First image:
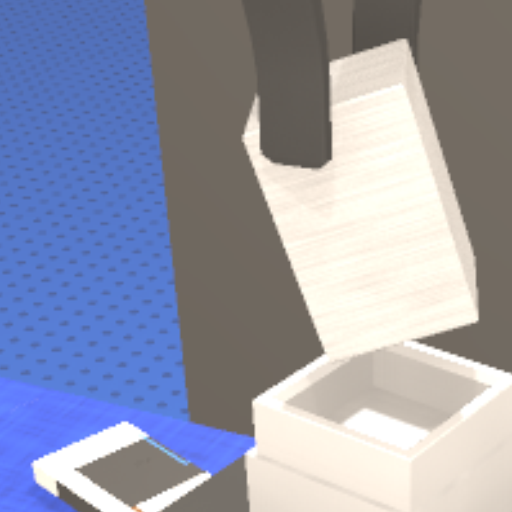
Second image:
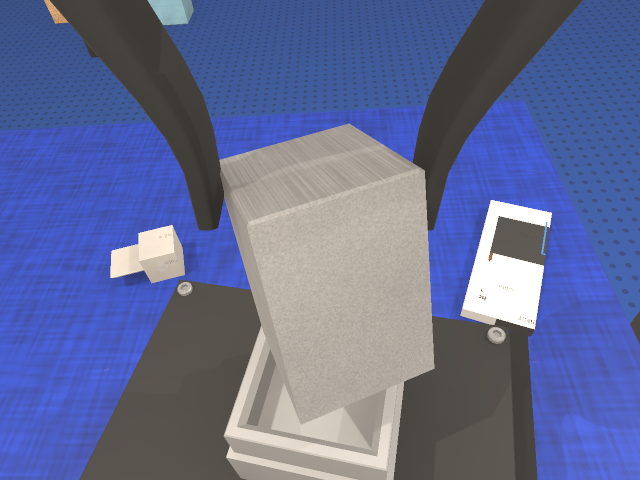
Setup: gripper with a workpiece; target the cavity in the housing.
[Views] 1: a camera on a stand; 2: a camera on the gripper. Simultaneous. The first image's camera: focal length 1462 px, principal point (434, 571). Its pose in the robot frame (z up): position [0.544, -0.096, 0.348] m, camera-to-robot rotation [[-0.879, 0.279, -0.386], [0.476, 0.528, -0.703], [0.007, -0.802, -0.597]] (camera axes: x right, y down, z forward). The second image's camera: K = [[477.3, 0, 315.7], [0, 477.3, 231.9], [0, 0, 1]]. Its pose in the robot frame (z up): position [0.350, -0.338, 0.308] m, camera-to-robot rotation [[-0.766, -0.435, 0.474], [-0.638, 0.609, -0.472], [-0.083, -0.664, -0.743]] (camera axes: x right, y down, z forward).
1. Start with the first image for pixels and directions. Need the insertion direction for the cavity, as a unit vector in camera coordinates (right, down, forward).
[-0.01, 0.80, 0.60]
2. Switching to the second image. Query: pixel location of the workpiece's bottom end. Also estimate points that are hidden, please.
(341, 350)
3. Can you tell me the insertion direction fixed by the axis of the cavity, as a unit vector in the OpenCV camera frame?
[0.08, 0.66, 0.74]
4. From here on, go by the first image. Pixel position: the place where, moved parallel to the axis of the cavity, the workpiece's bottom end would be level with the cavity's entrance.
(405, 375)
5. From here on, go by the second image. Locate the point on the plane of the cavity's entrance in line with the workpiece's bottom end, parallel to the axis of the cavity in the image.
(344, 377)
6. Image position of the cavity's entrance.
(320, 373)
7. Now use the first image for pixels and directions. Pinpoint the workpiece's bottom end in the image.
(405, 311)
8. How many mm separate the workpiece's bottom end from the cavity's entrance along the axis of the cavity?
17.9 mm
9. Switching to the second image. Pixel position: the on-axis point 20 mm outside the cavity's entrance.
(315, 342)
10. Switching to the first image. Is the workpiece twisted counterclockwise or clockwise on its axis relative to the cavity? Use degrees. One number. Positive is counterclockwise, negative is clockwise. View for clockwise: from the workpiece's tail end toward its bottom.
35
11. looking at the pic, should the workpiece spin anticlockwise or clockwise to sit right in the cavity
clockwise
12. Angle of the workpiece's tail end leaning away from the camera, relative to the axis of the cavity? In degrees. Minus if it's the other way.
2
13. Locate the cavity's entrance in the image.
(388, 387)
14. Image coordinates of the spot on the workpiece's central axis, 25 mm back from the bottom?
(372, 217)
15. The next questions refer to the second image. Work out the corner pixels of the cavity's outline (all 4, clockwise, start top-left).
(279, 314), (388, 330), (371, 447), (245, 421)
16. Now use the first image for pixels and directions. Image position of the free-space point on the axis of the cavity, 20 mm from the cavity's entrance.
(387, 314)
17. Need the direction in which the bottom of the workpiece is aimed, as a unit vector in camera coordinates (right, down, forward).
[0.30, 0.79, 0.54]
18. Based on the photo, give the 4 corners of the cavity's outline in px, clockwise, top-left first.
(281, 396), (372, 338), (492, 379), (405, 443)
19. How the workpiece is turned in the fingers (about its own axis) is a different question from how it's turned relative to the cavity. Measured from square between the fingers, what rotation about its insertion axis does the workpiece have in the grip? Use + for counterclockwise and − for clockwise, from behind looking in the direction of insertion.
20°
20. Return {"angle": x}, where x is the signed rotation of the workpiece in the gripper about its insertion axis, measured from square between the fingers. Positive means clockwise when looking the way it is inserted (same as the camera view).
{"angle": -20}
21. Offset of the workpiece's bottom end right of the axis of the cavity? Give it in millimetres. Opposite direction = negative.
4.4
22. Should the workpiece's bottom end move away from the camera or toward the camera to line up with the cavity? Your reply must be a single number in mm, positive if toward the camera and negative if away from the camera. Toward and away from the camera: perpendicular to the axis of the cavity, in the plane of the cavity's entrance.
6.2
